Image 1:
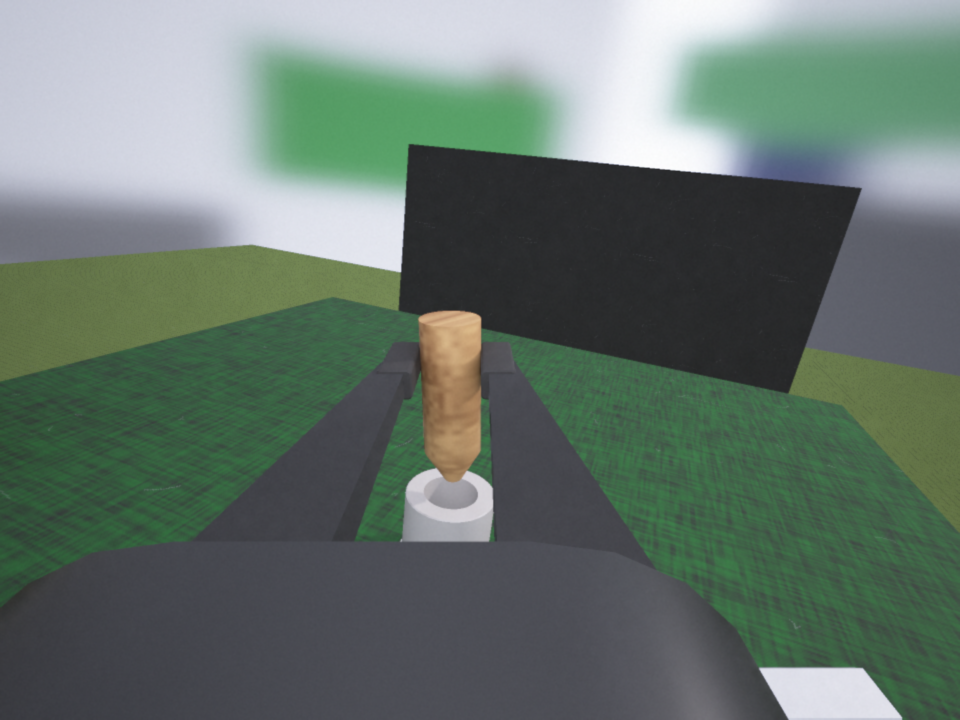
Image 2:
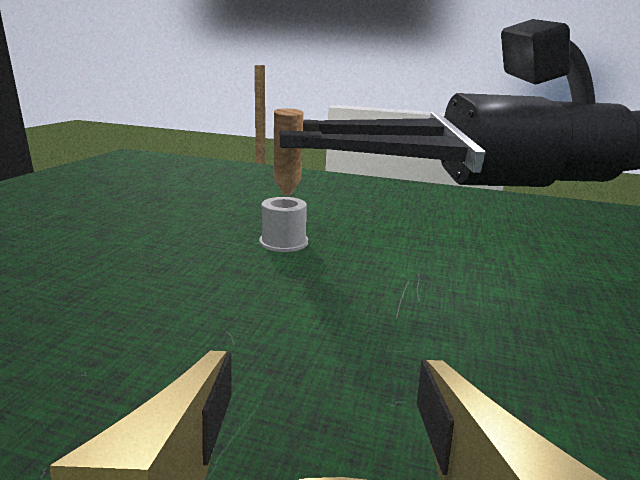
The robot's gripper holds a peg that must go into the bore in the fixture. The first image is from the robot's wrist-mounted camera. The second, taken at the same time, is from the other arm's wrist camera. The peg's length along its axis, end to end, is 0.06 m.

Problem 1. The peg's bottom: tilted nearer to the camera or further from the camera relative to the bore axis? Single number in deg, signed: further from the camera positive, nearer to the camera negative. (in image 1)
0
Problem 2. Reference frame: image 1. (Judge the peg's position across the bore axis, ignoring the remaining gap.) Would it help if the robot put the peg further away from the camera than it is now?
Yes
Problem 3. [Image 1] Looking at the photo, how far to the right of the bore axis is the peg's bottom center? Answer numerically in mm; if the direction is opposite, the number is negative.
0
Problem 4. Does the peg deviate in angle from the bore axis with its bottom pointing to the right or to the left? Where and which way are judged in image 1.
right
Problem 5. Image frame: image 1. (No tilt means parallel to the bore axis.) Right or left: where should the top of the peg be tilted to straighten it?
right
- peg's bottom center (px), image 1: (453, 477)
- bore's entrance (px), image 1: (451, 492)
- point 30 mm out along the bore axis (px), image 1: (459, 420)
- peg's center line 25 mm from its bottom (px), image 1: (451, 415)
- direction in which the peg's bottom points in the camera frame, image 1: [0.00, 0.94, 0.34]
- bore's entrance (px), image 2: (284, 203)
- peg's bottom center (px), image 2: (287, 193)
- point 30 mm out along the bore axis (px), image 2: (284, 163)
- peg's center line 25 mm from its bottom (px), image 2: (287, 161)
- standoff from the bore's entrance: 8 mm
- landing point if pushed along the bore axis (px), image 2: (287, 203)
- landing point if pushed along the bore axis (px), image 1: (451, 495)
